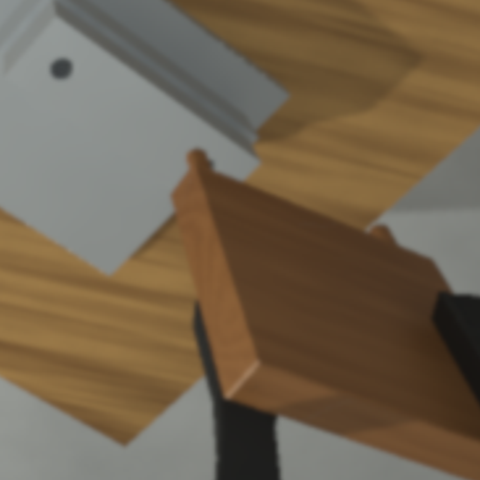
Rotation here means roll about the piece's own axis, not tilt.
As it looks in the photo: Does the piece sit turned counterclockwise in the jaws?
No
